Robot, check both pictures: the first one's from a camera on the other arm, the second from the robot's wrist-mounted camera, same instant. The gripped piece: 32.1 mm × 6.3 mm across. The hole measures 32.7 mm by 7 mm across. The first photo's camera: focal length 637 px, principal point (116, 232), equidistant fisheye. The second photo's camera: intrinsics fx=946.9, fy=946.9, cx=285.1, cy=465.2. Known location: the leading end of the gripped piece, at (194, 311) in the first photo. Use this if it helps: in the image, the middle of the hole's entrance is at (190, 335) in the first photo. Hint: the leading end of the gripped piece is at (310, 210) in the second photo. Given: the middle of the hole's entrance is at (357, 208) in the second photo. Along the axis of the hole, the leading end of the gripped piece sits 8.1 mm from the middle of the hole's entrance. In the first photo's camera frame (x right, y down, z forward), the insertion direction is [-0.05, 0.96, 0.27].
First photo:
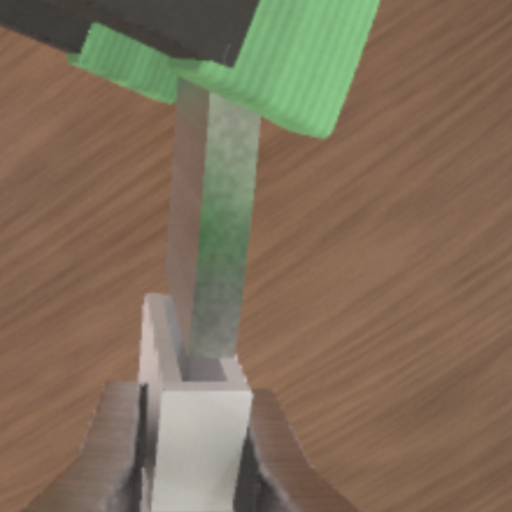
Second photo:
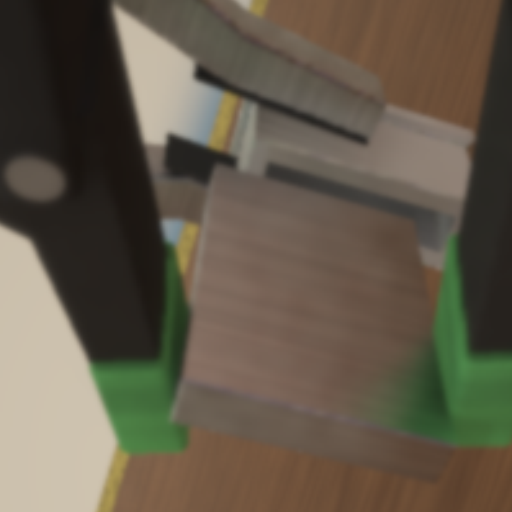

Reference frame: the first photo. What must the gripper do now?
Move the gripped piece 0.86 cm away from the camera. Then slide it straight in.
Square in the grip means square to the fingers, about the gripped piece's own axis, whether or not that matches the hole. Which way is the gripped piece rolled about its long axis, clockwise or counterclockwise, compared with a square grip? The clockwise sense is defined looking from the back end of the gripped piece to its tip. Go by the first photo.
clockwise
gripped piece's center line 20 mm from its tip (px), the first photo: (205, 184)
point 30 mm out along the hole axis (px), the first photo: (205, 161)
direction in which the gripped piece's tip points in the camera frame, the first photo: [-0.05, 0.96, 0.27]
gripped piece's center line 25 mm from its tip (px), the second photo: (312, 294)
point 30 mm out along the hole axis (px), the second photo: (367, 306)
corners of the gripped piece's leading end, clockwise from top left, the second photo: (216, 162), (414, 220), (399, 254), (206, 199)
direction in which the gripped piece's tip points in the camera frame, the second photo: [0.01, -0.66, 0.75]
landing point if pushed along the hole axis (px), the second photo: (310, 187)
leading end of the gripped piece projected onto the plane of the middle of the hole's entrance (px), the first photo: (189, 357)
